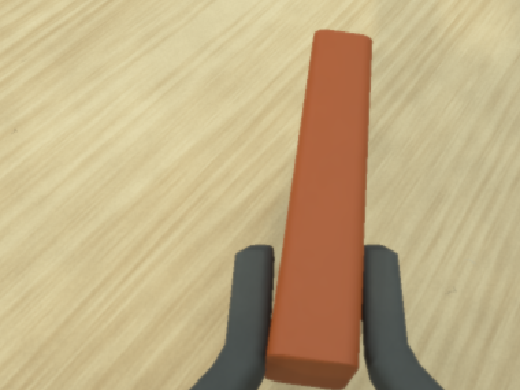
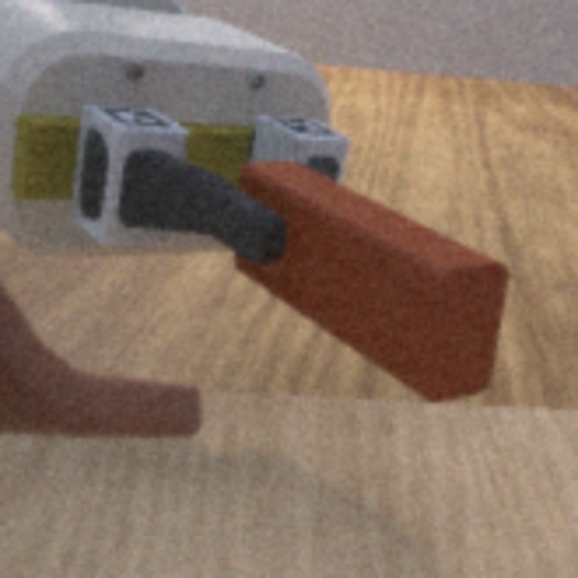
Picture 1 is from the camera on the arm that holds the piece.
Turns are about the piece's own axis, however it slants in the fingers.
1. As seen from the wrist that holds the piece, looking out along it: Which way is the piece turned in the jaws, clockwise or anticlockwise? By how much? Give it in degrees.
5° clockwise
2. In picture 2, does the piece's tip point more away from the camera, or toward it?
Toward
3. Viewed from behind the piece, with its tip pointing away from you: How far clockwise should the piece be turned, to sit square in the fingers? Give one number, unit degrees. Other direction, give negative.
-5
